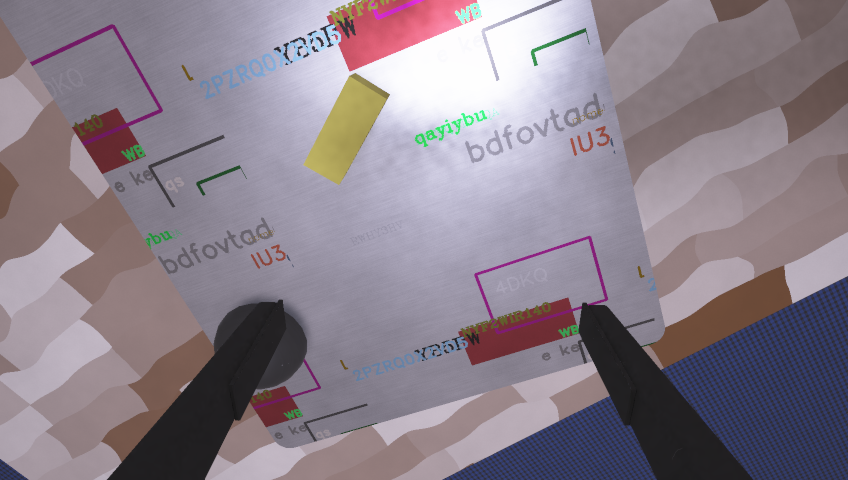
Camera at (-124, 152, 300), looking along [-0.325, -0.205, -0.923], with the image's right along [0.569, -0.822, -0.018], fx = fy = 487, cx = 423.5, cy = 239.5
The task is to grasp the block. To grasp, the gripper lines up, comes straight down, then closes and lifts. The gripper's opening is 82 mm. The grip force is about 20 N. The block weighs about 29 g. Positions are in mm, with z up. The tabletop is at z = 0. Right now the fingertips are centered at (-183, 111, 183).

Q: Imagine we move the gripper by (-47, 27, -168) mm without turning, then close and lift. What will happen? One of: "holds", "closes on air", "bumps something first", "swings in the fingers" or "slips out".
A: closes on air

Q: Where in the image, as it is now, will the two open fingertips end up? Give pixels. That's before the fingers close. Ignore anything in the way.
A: (285, 203) and (418, 204)

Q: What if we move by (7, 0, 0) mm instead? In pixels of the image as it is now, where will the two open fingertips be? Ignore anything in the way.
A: (297, 296) and (597, 298)

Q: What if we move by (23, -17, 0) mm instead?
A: (380, 287) and (685, 289)

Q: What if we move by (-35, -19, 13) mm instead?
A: (271, 458) and (560, 462)

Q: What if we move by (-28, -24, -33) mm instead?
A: (330, 352) and (552, 355)

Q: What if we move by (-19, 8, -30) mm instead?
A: (263, 295) and (501, 297)

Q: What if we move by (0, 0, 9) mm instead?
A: (274, 333) and (590, 336)

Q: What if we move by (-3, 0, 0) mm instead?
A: (279, 321) and (572, 324)
